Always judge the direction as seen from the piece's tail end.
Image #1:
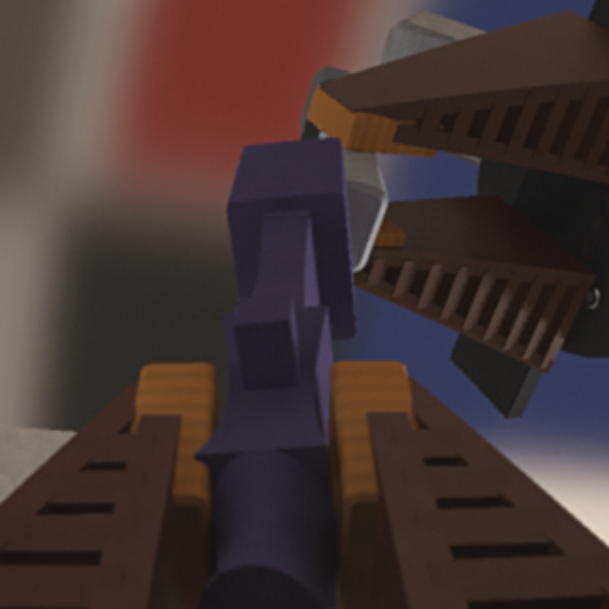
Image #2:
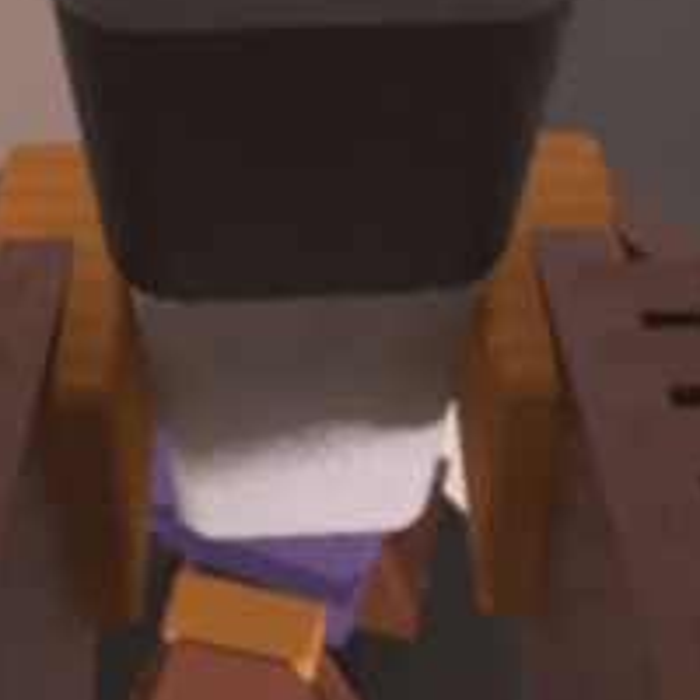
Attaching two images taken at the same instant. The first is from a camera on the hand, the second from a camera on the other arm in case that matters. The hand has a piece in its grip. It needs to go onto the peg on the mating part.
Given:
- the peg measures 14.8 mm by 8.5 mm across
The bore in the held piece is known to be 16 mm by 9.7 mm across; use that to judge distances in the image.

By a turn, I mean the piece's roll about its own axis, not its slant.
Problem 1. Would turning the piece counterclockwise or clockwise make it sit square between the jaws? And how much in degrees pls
7° clockwise

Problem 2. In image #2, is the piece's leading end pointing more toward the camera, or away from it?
toward

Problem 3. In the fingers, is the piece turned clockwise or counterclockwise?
counterclockwise
